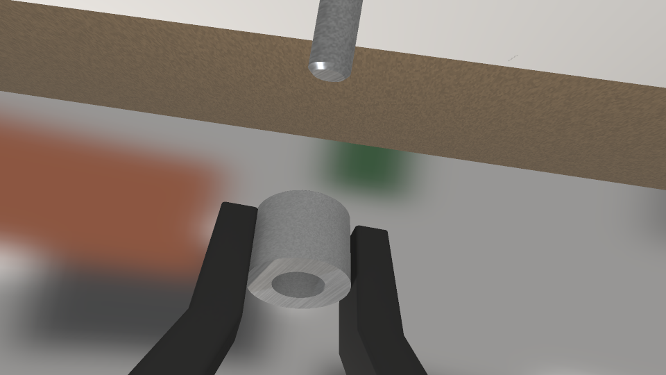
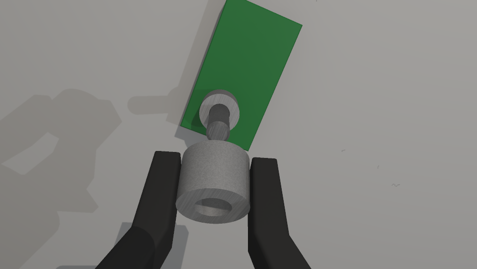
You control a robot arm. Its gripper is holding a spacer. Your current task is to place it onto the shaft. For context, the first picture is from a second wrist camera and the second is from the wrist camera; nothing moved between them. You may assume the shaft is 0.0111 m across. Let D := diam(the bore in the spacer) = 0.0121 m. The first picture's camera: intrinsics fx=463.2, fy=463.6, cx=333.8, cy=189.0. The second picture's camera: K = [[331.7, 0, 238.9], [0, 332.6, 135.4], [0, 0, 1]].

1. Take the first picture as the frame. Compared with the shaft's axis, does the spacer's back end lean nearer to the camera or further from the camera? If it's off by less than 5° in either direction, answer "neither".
nearer

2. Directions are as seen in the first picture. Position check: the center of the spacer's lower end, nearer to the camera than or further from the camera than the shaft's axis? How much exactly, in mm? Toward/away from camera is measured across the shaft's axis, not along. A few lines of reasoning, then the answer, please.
The first picture: leading end at [303, 219], shaft at [328, 75]
The second picture: leading end at [216, 160], shaft at [217, 133]
Let g be the gap along the axis, d the offset away from the first picture's camera, and s the offset to the right in the first picture
s ≈ -0.2 mm
In the first picture it looks 35.3 mm out along the axis: 0.94 g + 0.34 d = 35.3
In the second picture it looks 9.4 mm out along the axis: 0.27 g - 0.95 d + 0.15 s = 9.4
Solving: g = 37.3 mm, d = 0.7 mm
Answer: 0.7 mm further

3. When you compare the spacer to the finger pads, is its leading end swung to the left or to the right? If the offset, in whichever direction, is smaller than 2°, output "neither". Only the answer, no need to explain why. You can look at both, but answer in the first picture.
neither

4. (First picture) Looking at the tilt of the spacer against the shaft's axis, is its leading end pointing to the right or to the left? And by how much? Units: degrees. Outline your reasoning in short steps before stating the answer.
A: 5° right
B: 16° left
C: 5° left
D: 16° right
Leading end at [303, 219]
10 mm back along its center line: [300, 253]
If it were straight, that would be at [296, 259]
The difference has a component of 3.5 px to the right
At about 4.16 px/mm, that's 3.5 / 4.16 = 0.8 mm
Its back end leans asin(0.8 / 10) = 5° that way, so its leading end points to the left
Answer: C
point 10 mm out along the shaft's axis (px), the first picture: [322, 113]
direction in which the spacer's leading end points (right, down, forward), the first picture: [0.01, -0.77, 0.64]
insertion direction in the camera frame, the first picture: [0.16, -0.98, 0.11]
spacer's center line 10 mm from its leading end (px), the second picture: [214, 185]
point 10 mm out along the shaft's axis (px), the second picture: [217, 139]
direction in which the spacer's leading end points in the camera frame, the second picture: [0.01, -0.77, 0.64]
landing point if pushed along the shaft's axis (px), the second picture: [218, 132]
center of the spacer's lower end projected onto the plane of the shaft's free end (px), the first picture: [327, 76]
